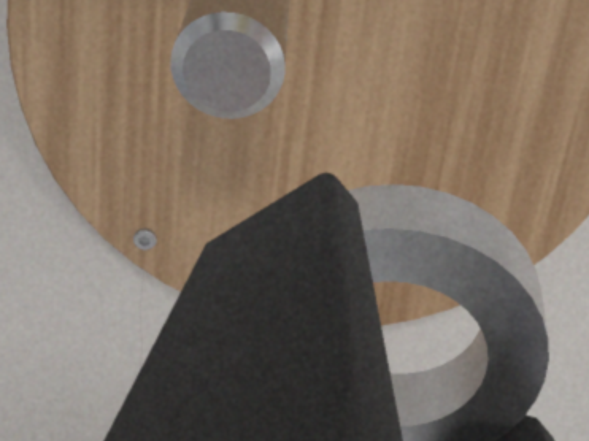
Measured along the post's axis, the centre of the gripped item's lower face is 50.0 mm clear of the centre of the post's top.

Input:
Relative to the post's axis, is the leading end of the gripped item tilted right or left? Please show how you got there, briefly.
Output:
Leading end at (396, 306)
10 mm back along its center line: (392, 369)
If it were straight, that would be at (403, 365)
The difference has a component of 11.4 px left
At about 10.06 px/mm, that's 11.4 / 10.06 = 1.1 mm
Its rear end leans asin(1.1 / 10) = 6° that way, so its leading end points right
=> Right
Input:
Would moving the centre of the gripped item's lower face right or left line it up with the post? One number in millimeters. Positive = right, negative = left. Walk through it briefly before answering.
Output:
Leading end at (396, 306), post at (227, 71)
Gap along the axis ≈ 50.0 mm
Pushed straight on, it lands at (371, 116)
Its miss has a component of 145.3 px right
Scale that way ≈ 6.67 px/mm
Offset = 145.3 / 6.67 = 21.8 mm
=> -21.8
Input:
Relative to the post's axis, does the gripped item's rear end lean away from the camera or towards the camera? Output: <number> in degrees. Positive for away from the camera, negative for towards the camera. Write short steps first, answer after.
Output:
Leading end at (396, 306)
10 mm back along its center line: (392, 369)
If it were straight, that would be at (403, 365)
The difference has a component of 4.6 px away from the camera
At about 8.05 px/mm, that's 4.6 / 8.05 = 0.6 mm
Its rear end leans asin(0.6 / 10) = 3° that way, so its leading end points towards the camera
=> +3
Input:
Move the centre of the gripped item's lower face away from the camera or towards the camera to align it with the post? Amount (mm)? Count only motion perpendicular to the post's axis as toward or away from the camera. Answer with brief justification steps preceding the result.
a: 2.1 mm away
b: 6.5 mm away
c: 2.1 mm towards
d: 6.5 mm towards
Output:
Leading end at (396, 306), post at (227, 71)
Gap along the axis ≈ 50.0 mm
Pushed straight on, it lands at (371, 116)
Its miss has a component of 40.1 px away from the camera
Scale that way ≈ 6.15 px/mm
Offset = 40.1 / 6.15 = 6.5 mm
=> d
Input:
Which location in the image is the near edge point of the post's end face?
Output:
(226, 29)
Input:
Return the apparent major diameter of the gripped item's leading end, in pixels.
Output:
288
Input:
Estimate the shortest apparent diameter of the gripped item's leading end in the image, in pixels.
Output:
228
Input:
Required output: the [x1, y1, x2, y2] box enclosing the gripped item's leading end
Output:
[253, 183, 541, 412]
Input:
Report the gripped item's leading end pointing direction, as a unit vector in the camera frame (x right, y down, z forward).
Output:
[0.06, -0.52, 0.85]
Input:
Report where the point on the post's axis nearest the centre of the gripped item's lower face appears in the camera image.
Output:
(189, 251)
